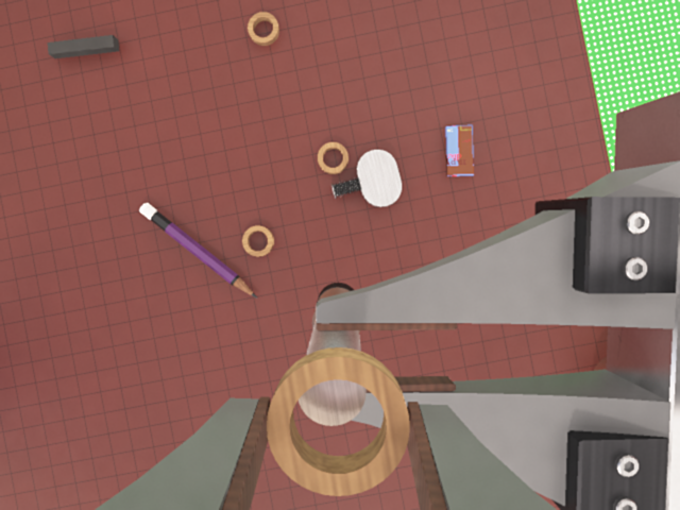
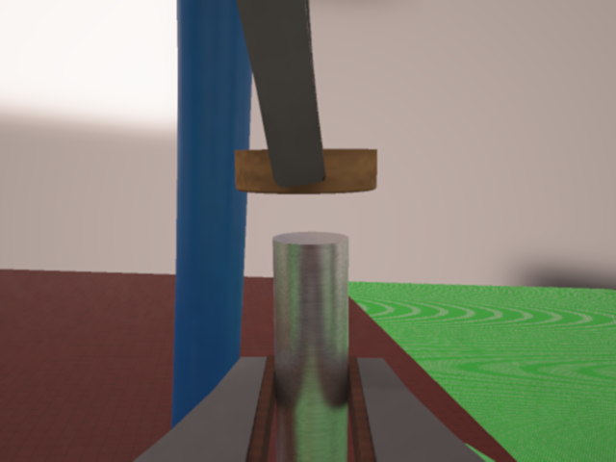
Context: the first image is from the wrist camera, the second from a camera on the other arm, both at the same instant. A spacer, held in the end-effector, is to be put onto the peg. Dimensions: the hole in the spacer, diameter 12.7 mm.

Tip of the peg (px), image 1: (331,392)
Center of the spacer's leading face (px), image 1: (338,412)
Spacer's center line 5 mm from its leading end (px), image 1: (338,426)
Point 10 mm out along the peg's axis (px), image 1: (329,417)
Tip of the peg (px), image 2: (310,237)
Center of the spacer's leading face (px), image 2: (306,189)
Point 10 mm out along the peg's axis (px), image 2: (310,164)
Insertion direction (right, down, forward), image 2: [0.01, 0.99, 0.15]
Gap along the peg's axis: 6.8 mm
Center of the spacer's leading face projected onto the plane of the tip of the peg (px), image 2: (306,239)
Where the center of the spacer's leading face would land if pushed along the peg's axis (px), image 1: (339,395)

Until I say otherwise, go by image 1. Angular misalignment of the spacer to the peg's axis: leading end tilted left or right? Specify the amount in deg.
0 deg

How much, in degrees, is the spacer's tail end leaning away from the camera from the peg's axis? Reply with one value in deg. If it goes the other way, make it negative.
0

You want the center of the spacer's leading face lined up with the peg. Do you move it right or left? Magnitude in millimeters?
1.2 mm left

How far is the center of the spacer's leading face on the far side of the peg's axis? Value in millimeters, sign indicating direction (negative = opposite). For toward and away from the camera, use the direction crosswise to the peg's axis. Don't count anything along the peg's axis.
0.5
